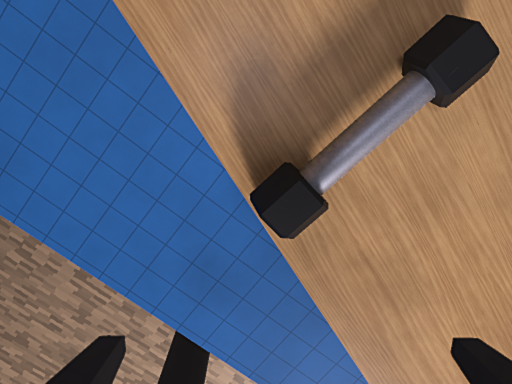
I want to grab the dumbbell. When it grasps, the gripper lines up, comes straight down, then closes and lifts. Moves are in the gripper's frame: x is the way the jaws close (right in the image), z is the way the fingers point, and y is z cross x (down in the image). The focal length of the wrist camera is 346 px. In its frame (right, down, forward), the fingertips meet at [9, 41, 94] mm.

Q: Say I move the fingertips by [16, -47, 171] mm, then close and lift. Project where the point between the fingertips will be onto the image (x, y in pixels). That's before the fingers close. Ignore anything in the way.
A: [290, 127]

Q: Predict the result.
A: A finger hits the dumbbell on the way in.

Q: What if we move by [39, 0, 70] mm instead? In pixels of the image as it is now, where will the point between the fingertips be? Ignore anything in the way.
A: [357, 243]

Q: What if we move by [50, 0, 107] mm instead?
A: [358, 218]

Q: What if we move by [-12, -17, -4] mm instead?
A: [244, 294]

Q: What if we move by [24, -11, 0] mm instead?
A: [379, 309]

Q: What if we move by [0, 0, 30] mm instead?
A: [280, 287]
